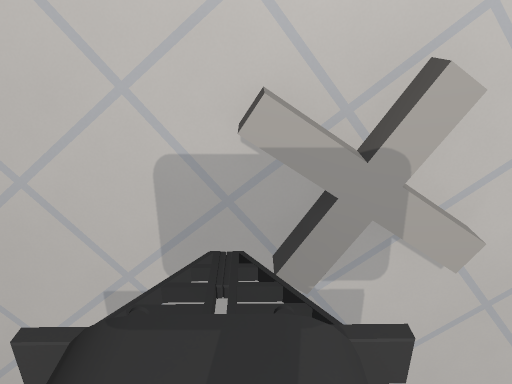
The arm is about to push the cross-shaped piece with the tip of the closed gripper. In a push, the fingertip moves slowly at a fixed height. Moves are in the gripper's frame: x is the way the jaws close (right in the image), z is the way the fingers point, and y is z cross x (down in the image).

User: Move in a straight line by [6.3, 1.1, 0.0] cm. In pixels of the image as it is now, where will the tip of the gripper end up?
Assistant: [394, 279]

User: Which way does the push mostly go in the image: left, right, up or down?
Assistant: right

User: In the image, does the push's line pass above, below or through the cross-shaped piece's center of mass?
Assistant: Below it

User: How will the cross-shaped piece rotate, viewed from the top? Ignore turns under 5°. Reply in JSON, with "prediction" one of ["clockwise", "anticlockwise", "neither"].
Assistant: {"prediction": "anticlockwise"}

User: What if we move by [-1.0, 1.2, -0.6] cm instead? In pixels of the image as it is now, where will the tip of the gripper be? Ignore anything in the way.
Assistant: [198, 294]

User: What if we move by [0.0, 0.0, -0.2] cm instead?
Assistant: [226, 260]

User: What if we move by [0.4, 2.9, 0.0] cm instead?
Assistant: [240, 318]

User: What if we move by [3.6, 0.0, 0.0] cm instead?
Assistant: [324, 256]
